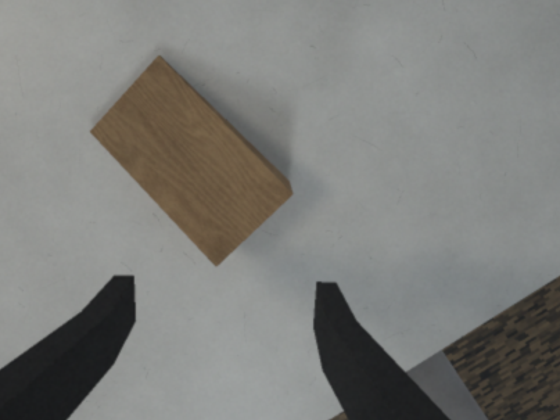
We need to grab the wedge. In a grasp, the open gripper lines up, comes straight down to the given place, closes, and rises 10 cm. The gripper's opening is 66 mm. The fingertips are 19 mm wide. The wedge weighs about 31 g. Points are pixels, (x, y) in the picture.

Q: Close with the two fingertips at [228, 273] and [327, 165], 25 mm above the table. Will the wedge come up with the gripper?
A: No.
